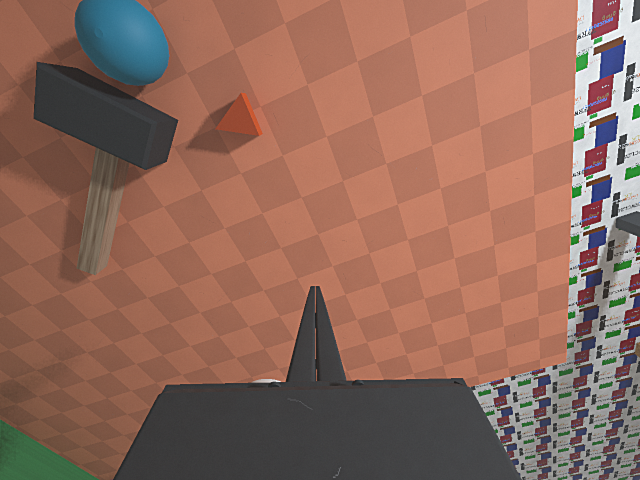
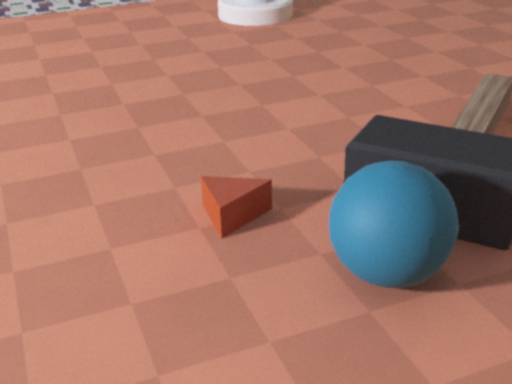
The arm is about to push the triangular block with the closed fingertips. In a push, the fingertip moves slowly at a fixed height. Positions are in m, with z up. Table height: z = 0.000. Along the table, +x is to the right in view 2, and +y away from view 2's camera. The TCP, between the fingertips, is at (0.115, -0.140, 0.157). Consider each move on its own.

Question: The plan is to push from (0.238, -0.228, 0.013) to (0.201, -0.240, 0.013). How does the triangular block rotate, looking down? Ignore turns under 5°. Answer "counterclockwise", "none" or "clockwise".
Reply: none

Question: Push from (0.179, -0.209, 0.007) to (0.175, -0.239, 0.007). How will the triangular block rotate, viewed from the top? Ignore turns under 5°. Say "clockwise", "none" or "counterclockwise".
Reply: counterclockwise

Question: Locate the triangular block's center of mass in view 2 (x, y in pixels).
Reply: (231, 202)

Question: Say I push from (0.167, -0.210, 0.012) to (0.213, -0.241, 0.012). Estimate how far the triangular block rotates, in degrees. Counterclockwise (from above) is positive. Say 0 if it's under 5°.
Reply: -20

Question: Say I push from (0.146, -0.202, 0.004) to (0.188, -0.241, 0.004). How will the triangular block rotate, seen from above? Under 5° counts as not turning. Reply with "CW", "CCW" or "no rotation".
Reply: CCW

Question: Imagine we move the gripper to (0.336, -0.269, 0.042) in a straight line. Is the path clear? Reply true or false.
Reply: false

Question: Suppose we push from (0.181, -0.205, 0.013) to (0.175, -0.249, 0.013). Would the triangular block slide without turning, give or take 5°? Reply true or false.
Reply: false

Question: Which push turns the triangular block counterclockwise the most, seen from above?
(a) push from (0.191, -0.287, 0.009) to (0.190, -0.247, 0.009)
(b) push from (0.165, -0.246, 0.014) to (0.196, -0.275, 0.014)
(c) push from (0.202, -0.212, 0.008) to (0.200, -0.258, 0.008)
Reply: (b)

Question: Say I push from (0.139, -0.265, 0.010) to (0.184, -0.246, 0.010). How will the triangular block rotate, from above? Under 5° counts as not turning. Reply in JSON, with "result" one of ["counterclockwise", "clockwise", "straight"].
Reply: {"result": "straight"}
